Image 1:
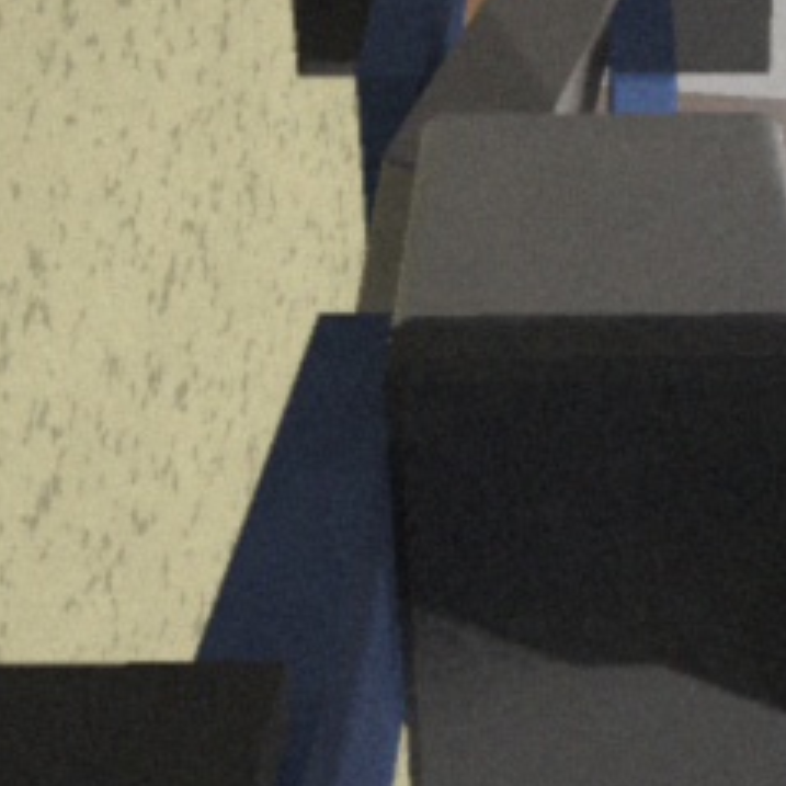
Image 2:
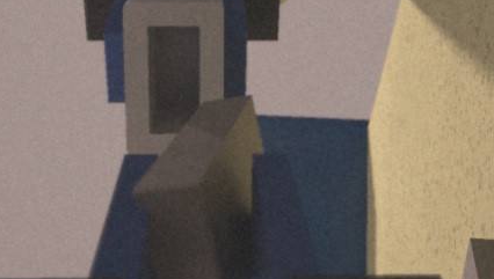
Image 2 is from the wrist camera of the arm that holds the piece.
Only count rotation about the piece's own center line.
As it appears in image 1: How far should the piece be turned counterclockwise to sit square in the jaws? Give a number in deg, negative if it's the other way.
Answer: 12

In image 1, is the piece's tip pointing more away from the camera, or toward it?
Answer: Toward

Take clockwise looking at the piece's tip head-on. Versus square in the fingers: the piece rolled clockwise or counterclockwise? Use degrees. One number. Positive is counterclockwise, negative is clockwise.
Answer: -12

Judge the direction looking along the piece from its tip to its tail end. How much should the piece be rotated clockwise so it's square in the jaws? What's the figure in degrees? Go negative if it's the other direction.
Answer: -12
